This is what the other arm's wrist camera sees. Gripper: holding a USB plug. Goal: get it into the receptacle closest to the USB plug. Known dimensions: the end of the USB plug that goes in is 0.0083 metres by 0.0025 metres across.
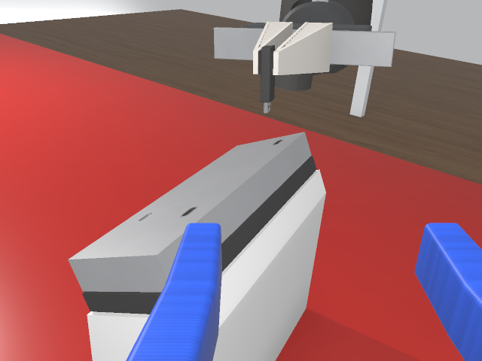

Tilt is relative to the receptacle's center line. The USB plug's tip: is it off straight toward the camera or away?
Away, by 7.3°.
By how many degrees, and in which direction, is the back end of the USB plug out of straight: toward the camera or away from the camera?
7.3°, toward the camera
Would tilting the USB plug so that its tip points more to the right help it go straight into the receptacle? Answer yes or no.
yes
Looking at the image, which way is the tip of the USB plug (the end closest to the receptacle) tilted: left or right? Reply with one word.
left
